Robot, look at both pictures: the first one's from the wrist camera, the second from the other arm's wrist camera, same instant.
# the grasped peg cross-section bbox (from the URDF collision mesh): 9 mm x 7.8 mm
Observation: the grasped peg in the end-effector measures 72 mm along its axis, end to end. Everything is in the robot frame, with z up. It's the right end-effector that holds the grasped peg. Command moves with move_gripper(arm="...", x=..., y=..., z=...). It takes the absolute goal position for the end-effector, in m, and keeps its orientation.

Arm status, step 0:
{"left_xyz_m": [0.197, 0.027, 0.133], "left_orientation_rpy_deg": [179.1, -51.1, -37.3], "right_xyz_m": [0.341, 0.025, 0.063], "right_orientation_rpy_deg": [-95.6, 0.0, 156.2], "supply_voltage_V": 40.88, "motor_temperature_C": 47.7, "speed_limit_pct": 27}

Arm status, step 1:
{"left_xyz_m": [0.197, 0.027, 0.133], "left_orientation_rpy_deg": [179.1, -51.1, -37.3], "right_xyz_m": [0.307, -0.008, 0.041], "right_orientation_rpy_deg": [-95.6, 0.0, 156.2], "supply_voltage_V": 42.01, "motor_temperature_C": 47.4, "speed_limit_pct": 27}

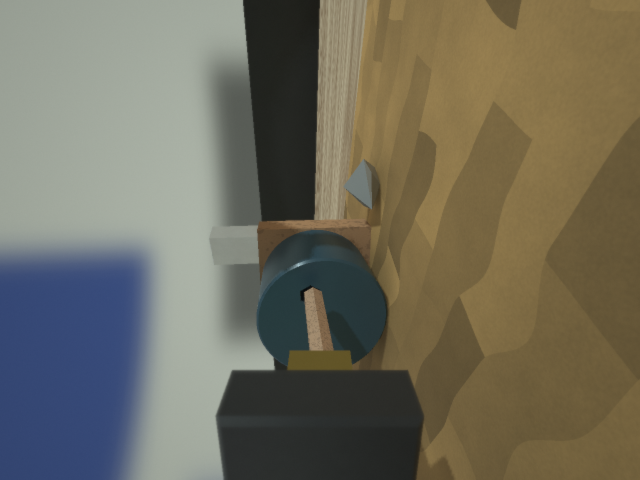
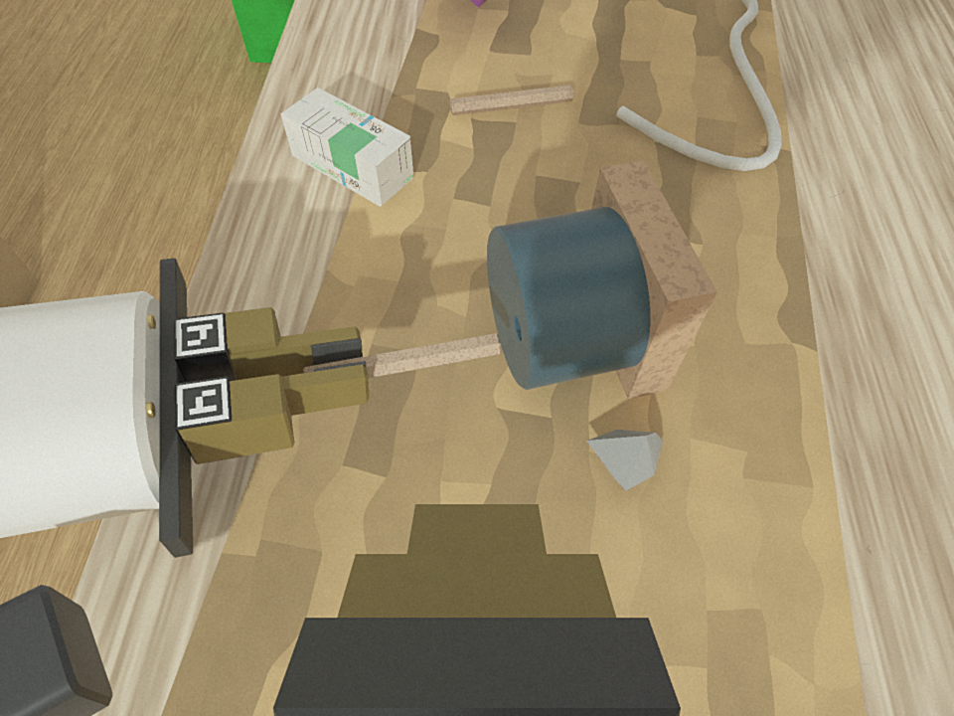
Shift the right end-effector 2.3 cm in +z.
move_gripper(arm="right", x=0.307, y=-0.008, z=0.064)
